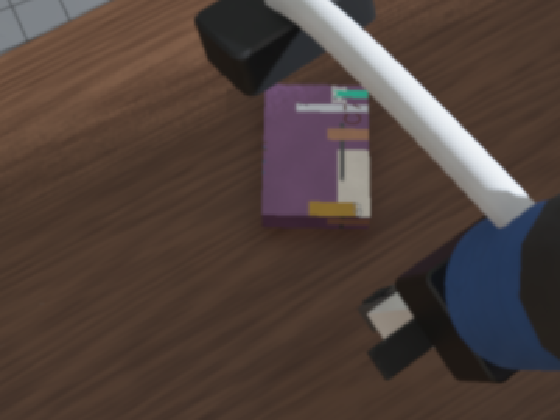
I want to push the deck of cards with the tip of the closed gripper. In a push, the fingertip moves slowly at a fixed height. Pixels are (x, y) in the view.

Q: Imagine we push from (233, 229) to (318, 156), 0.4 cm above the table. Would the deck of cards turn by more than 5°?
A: Yes
